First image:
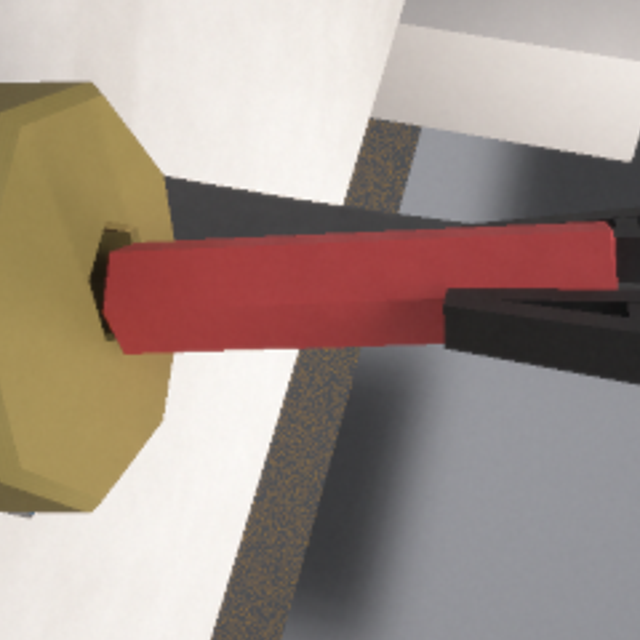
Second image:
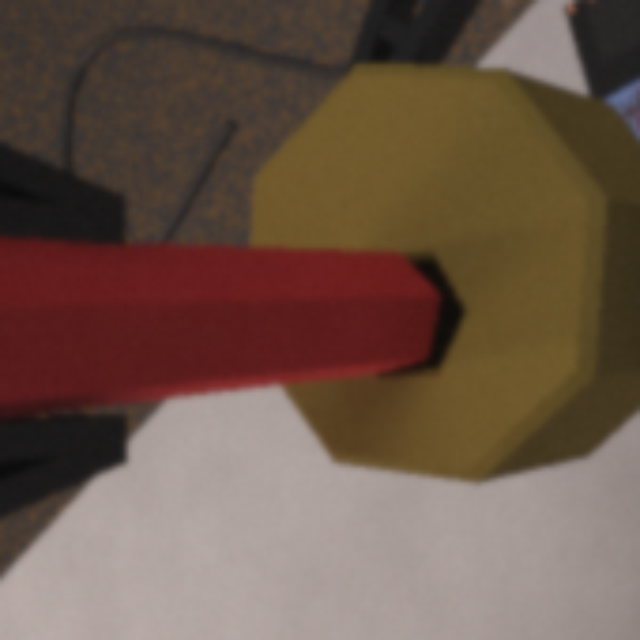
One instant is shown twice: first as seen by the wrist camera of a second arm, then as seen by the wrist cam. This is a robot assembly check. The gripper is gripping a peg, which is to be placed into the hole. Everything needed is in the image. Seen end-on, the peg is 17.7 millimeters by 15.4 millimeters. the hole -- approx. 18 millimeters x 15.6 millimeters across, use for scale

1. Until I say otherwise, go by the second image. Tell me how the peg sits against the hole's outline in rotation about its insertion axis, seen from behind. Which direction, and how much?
Counterclockwise, 13 degrees
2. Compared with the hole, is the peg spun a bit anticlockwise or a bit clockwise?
anticlockwise
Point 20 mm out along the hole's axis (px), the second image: [307, 315]
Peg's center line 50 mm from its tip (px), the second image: [94, 326]
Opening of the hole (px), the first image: [122, 281]
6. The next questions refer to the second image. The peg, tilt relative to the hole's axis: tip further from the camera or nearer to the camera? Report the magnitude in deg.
Further, 2°
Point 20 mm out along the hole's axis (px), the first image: [252, 281]
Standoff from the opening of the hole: 0.5 mm
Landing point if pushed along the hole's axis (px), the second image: [390, 313]
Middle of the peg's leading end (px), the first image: [127, 297]
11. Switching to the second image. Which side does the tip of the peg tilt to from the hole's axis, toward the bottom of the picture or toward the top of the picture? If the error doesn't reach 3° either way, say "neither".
neither
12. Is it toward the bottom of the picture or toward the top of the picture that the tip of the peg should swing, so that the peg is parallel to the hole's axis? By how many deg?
Down, 1°
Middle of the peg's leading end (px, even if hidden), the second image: [388, 313]
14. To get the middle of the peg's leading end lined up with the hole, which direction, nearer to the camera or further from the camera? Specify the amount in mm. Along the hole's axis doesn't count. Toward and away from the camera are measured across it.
Nearer, 2.5 mm
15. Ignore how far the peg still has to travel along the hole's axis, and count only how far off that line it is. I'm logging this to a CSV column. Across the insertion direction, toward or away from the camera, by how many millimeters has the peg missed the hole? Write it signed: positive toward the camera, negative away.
-2.5
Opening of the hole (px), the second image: [406, 315]
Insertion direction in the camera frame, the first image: [-1.00, 0.00, 0.09]
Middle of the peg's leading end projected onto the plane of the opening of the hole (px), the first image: [124, 297]
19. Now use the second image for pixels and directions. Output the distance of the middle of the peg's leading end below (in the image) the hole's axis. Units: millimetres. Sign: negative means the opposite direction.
-0.3
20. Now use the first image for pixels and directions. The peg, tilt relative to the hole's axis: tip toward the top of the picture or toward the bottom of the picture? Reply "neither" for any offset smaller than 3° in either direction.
neither
